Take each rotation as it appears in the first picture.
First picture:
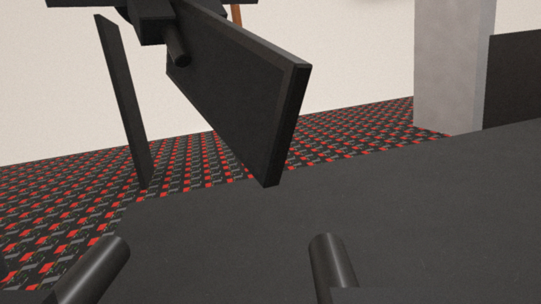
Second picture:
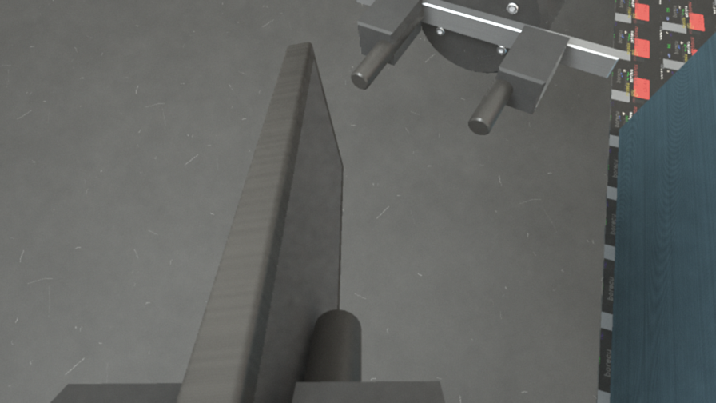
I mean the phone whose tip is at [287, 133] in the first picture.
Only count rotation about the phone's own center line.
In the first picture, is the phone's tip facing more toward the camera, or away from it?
Toward

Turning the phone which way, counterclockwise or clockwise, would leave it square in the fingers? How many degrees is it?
Counterclockwise, 9°

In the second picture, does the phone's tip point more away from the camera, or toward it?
Away

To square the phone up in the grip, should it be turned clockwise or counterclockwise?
Counterclockwise
